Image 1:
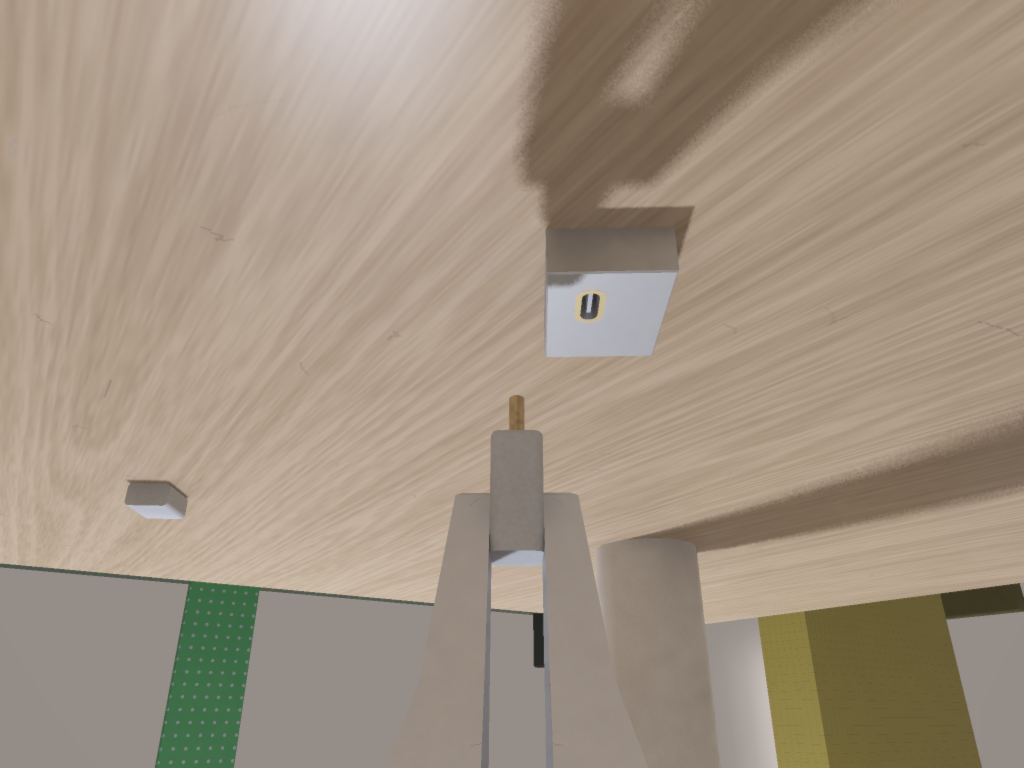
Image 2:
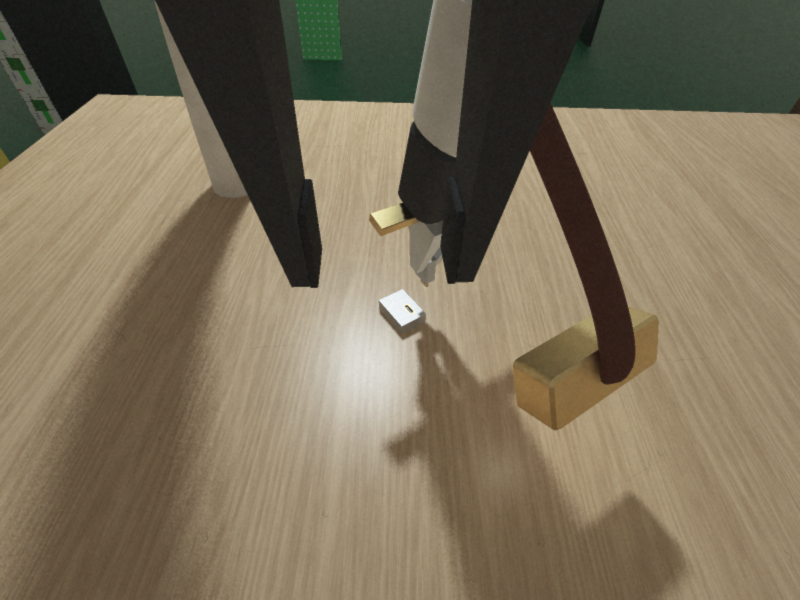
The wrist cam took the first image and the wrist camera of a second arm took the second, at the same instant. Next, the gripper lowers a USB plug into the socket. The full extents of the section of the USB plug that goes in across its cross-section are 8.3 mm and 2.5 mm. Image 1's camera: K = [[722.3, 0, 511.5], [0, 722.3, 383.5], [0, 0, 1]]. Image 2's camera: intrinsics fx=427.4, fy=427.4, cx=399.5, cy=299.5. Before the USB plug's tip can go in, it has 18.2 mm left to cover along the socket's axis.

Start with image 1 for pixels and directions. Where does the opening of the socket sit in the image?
(589, 306)

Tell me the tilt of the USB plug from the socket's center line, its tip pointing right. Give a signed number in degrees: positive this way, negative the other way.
+0.2

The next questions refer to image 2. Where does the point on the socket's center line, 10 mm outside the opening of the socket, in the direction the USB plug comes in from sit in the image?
(409, 299)

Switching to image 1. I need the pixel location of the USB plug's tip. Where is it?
(516, 403)

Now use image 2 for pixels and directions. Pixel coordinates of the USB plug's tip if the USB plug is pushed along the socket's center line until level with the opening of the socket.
(422, 301)

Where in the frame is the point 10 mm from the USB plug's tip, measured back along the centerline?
(424, 273)

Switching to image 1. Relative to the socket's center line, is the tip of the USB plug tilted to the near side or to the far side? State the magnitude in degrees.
Near side, 2.1 degrees

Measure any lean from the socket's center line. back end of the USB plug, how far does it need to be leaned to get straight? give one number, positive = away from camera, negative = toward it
-2.1°

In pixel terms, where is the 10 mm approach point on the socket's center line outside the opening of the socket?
(592, 357)

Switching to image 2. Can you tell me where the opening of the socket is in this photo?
(409, 309)

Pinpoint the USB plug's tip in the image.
(424, 283)

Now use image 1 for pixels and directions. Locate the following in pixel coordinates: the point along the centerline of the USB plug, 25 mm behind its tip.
(516, 555)

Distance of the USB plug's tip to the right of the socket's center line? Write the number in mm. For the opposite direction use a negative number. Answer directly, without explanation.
-13

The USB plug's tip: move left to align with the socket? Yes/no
No

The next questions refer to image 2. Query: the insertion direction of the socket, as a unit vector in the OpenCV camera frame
[-0.02, 0.69, 0.73]

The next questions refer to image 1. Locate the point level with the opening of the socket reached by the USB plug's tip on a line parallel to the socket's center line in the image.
(516, 309)

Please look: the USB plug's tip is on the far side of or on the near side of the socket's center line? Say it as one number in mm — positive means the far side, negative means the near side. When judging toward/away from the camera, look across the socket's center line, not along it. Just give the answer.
0
